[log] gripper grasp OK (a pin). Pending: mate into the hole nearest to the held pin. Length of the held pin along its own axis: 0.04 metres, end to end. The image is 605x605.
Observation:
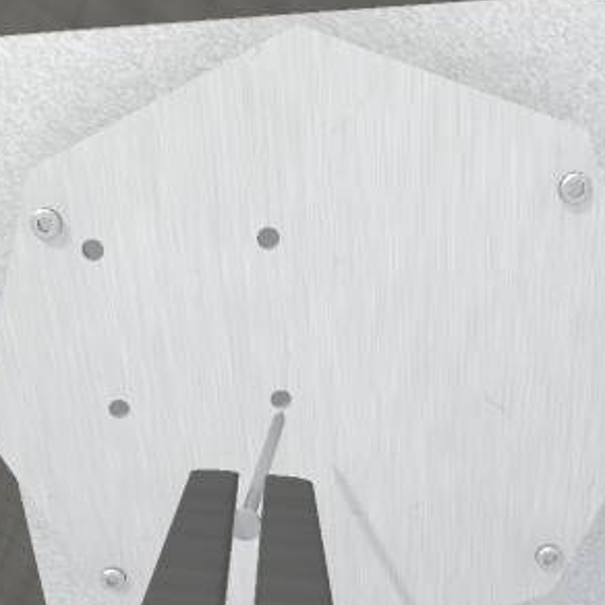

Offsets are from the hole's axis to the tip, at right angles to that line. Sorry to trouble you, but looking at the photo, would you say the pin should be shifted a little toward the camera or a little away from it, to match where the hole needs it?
away

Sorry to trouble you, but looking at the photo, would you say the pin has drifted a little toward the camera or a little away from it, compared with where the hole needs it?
toward

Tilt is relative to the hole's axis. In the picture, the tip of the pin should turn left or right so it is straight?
left

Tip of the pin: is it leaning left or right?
Right.
